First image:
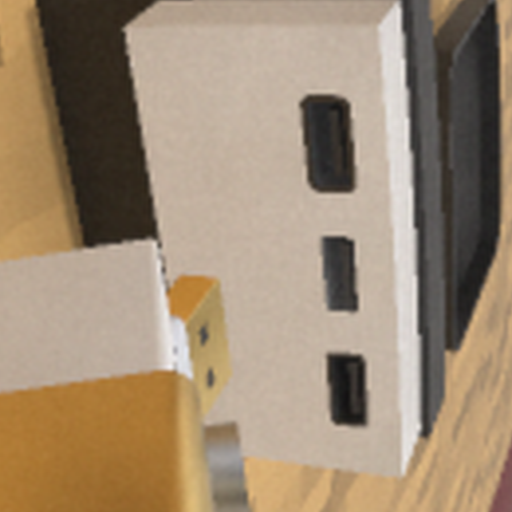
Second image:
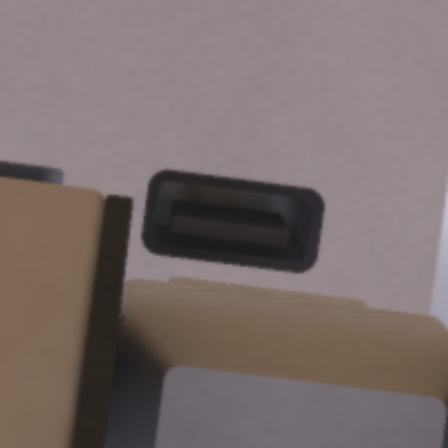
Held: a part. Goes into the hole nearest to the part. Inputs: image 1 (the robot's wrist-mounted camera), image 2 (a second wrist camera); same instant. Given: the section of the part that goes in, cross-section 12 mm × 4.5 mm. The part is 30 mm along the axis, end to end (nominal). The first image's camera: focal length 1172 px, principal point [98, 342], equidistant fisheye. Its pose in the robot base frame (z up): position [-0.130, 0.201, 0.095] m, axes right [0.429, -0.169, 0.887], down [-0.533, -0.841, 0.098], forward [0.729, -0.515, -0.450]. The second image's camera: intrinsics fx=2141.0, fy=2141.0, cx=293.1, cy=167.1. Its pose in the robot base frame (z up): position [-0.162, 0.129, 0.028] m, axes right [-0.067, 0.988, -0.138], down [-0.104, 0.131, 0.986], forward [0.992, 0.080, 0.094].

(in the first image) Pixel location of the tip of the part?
[206, 324]
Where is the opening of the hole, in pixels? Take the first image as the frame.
[328, 144]
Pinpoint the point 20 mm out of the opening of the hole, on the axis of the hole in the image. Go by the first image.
[285, 209]
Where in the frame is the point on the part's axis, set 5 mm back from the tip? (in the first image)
[189, 350]
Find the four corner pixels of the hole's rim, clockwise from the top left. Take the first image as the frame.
[306, 101], [343, 102], [350, 187], [314, 185]
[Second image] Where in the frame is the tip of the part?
[263, 324]
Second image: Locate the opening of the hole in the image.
[233, 221]
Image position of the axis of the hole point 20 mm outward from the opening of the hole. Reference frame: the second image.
[243, 256]
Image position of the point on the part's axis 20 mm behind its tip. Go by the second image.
[285, 392]
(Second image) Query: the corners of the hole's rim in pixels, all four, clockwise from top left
[160, 179], [314, 200], [305, 262], [151, 243]
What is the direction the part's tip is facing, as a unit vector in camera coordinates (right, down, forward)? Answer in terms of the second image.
[-0.07, -0.10, 0.99]
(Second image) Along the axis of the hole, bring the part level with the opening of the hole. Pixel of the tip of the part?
[233, 222]
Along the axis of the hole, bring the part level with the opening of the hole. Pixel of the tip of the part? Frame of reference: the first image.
[329, 144]
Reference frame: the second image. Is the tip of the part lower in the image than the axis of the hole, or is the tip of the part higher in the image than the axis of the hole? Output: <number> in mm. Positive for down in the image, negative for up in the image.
0
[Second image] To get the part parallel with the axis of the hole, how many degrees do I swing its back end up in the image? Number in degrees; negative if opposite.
0
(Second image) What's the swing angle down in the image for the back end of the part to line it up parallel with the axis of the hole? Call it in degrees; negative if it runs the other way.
0
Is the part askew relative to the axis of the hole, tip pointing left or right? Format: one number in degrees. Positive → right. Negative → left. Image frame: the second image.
0
